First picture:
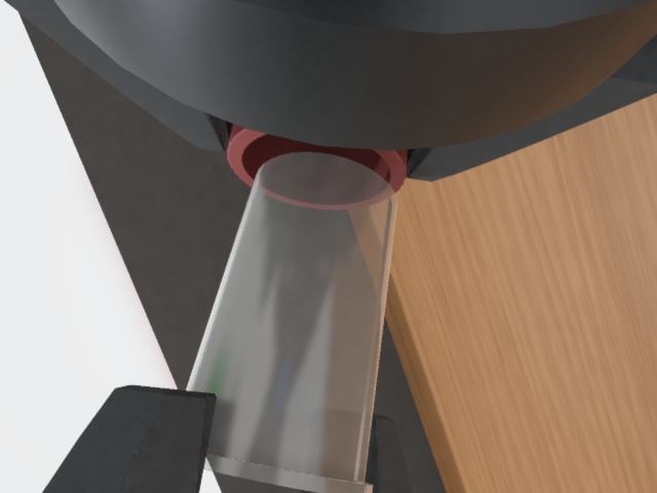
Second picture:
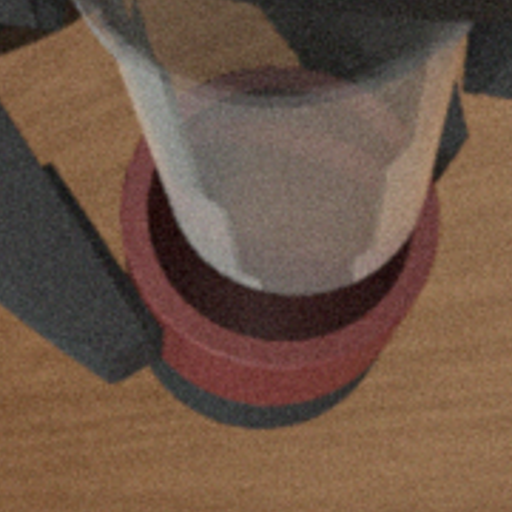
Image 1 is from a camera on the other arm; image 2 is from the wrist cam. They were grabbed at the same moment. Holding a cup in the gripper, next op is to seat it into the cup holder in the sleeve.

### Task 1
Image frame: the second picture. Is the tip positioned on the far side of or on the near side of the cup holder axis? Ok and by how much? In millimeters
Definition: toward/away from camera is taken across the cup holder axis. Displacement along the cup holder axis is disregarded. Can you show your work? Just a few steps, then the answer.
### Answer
The second picture: tip at (297, 171), cup holder at (281, 211)
The first picture: tip at (325, 196), cup holder at (316, 172)
Let g be the gap along the axis, d the offset away from the second picture's camera, and s the offset to the right in the second picture
s ≈ 0.8 mm
In the second picture it looks 5.3 mm out along the axis: 0.34 g + 0.94 d - 0.01 s = 5.3
In the first picture it looks 5.0 mm out along the axis: 0.88 g - 0.32 d + 0.35 s = 5.0
Solving: g = 6.6 mm, d = 3.3 mm
So: 3.3 mm to the far side
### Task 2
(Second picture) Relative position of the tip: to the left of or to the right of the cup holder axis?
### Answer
right
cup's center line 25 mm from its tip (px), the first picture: (302, 300)
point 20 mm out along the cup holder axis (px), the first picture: (305, 253)
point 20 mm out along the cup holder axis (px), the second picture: (295, 152)
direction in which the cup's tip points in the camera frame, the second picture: [0.03, 0.30, 0.95]
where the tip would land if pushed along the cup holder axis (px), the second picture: (292, 189)
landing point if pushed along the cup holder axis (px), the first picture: (328, 171)
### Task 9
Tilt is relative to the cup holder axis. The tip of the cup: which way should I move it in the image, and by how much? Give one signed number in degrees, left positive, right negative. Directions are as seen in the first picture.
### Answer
5°
